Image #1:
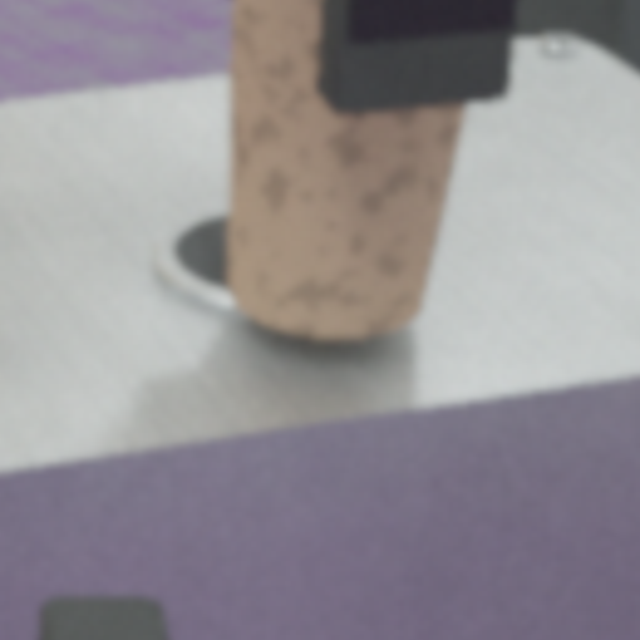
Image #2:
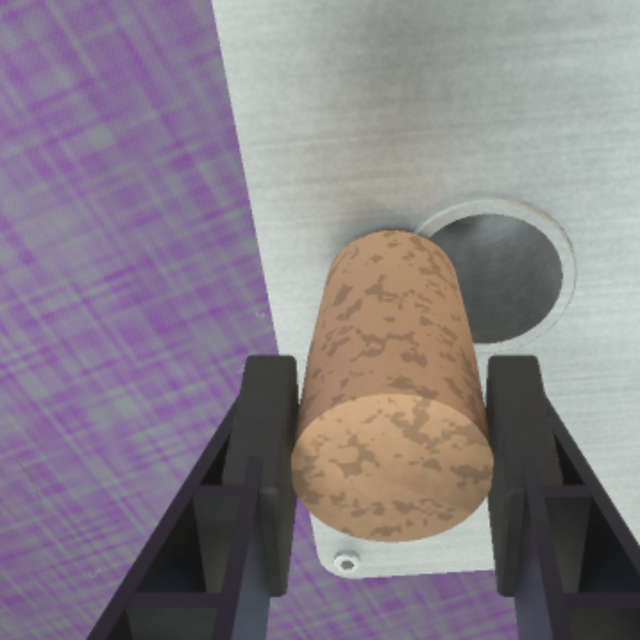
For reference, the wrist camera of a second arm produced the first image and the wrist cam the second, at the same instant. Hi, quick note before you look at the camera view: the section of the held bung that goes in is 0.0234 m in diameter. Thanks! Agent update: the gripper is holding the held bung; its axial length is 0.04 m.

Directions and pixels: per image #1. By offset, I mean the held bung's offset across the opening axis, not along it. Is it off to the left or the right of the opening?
right
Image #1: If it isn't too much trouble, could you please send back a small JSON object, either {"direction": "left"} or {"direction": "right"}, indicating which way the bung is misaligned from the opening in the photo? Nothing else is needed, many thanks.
{"direction": "right"}
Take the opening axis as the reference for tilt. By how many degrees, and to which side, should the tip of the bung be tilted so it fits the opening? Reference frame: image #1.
2° to the right
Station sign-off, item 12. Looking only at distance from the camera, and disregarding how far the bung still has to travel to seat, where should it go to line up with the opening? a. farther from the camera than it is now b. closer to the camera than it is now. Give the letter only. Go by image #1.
a
